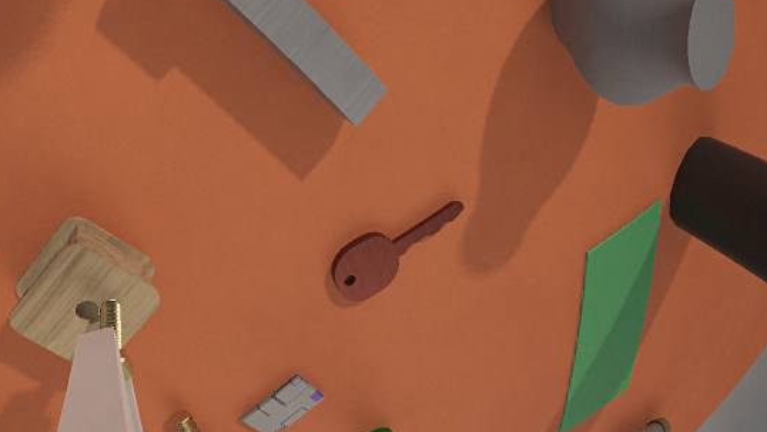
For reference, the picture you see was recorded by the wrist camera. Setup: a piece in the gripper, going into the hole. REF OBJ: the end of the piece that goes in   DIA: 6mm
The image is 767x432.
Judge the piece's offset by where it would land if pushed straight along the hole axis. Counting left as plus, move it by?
6 mm

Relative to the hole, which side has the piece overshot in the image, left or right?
Right

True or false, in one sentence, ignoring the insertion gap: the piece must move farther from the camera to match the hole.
True, it must move farther from the camera.

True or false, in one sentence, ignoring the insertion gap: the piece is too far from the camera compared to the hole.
False, it is not too far from the camera.
